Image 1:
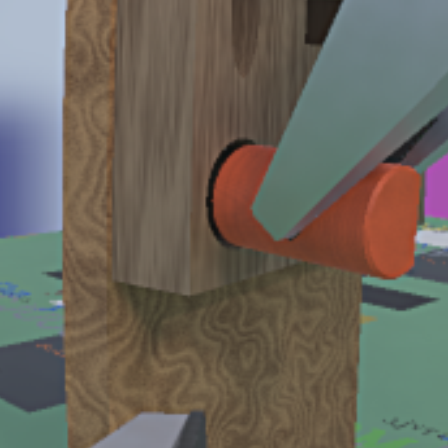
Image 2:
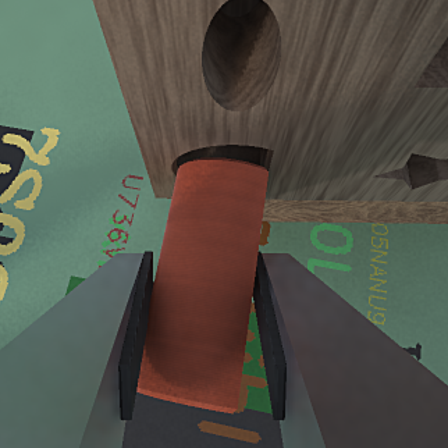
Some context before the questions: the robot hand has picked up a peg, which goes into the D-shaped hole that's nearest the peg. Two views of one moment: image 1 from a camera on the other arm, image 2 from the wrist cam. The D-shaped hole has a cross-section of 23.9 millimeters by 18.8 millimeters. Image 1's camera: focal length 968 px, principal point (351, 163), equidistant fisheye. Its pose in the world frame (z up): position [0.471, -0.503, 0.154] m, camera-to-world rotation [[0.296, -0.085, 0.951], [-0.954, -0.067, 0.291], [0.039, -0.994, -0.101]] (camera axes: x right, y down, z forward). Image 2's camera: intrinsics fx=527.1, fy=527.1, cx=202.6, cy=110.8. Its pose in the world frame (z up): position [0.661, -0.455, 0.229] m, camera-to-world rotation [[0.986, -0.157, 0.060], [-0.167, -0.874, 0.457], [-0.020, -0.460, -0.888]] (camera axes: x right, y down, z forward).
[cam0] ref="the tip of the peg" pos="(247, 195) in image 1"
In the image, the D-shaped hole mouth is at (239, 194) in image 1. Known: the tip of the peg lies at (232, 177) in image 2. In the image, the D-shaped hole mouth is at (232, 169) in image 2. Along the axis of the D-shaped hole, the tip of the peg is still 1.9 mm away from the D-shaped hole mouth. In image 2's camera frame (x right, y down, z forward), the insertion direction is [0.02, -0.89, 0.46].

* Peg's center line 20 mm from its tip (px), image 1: (315, 208)
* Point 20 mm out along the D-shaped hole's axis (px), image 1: (315, 203)
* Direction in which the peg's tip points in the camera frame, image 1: [-0.80, -0.12, 0.59]
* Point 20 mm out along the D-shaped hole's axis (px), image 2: (232, 265)
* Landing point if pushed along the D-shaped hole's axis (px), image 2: (232, 169)
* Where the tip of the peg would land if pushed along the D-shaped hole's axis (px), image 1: (240, 194)
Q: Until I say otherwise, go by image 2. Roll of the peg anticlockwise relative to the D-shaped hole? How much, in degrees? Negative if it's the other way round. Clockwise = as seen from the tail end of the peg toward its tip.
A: -1
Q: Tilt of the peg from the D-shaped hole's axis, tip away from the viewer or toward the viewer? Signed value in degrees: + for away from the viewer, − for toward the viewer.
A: -1
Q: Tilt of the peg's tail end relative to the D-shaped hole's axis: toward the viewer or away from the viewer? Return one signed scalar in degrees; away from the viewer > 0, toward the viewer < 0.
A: 1
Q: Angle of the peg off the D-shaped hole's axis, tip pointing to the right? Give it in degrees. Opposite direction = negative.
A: 9
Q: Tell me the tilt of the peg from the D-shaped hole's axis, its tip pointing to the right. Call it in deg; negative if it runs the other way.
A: 9
